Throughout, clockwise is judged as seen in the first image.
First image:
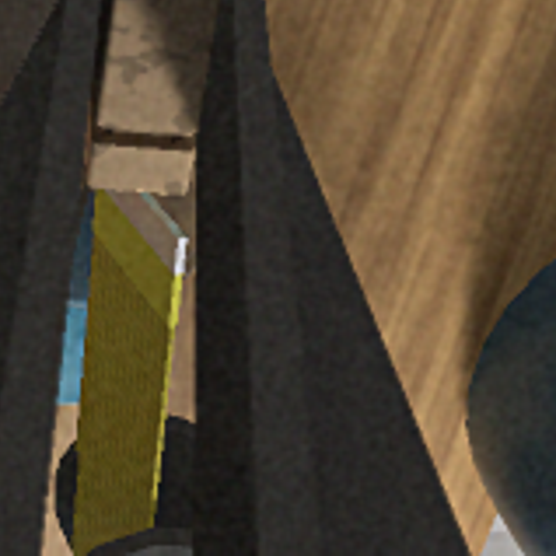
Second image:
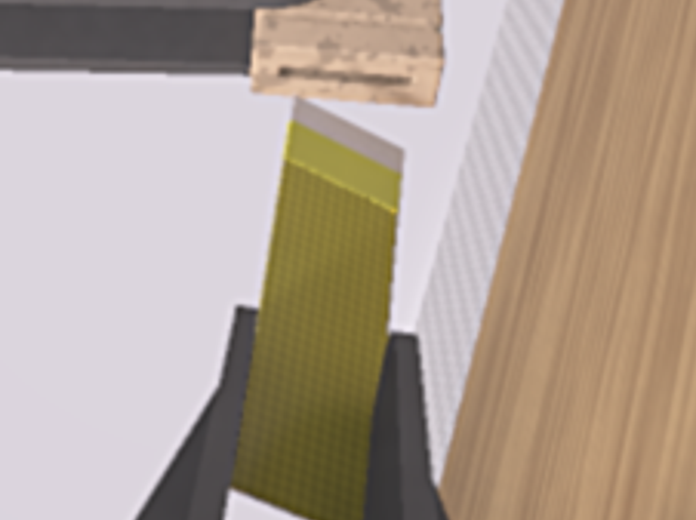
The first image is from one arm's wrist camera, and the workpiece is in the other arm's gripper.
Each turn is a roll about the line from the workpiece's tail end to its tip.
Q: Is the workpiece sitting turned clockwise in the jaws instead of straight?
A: no

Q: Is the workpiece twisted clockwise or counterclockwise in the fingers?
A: counterclockwise
